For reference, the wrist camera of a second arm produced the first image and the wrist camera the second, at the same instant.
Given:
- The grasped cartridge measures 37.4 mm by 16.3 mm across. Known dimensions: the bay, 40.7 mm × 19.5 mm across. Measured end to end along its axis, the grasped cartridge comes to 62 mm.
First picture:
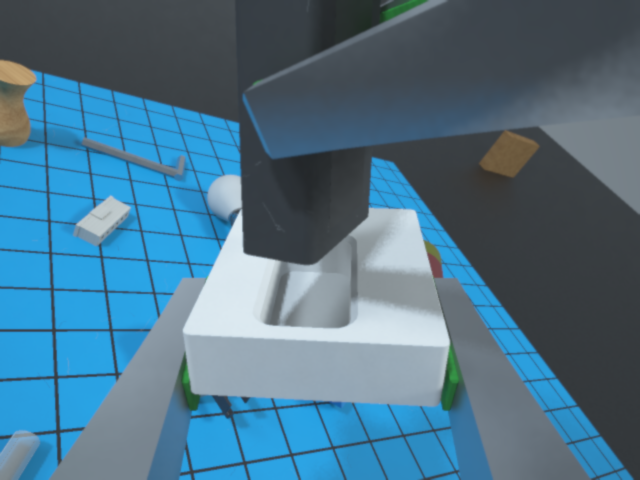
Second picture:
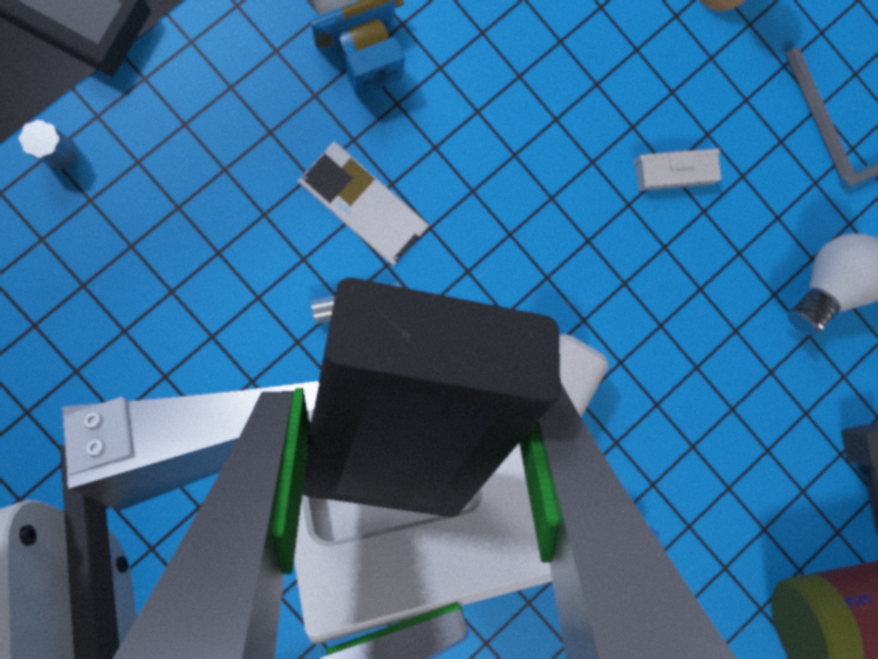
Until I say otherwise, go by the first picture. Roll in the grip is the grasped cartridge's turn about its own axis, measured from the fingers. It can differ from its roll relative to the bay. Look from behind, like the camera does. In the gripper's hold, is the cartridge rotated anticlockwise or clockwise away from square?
It's rotated clockwise by 7 degrees.
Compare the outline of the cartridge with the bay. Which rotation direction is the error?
Clockwise
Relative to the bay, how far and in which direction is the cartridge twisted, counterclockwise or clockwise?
It's twisted 19° clockwise.
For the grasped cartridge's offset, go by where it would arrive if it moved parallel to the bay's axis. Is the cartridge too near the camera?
Yes
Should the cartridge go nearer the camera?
No
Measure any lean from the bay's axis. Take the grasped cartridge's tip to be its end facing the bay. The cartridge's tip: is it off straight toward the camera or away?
Toward, by 8°.
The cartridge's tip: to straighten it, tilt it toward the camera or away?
Away, by 8°.
